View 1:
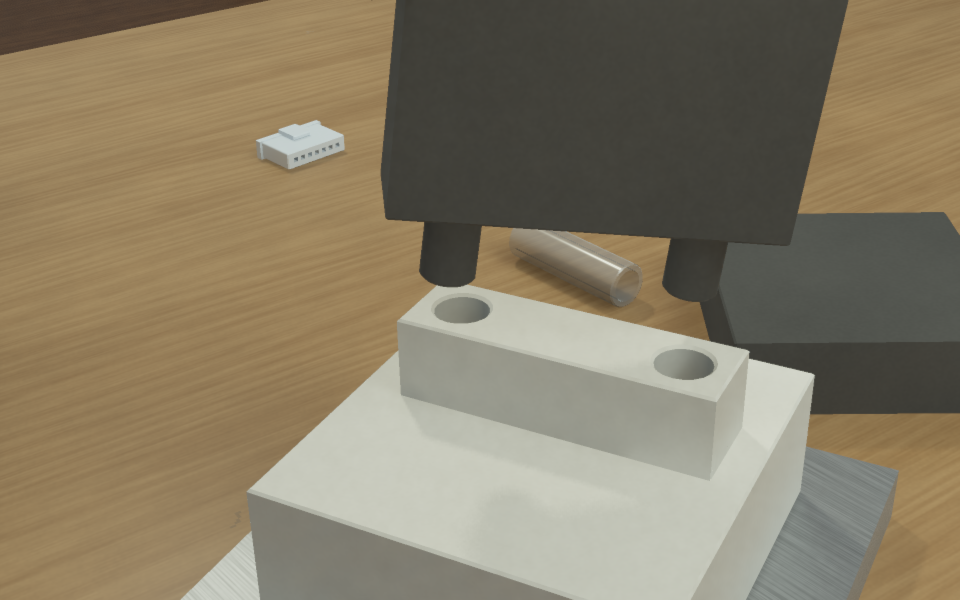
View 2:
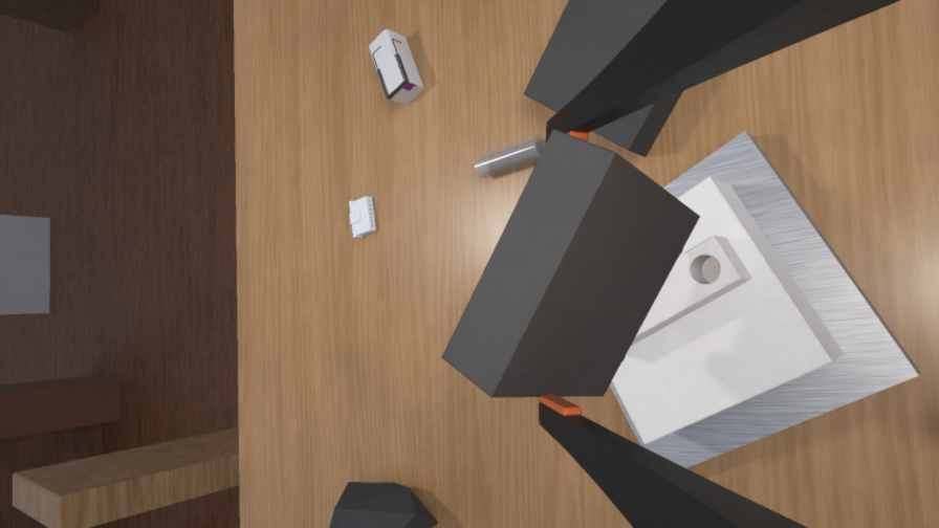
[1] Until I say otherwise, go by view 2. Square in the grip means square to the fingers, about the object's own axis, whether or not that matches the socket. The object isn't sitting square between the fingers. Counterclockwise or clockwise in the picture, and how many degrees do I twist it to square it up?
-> Counterclockwise, 25°
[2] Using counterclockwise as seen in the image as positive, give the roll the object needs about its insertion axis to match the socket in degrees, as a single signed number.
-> -33
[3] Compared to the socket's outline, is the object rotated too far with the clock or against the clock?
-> against
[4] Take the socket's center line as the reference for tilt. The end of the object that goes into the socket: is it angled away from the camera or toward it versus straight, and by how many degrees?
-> Away from the camera, 2°
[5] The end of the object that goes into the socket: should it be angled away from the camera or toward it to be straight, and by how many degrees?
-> Toward the camera, 2°
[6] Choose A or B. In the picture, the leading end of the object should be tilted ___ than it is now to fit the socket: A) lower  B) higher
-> B
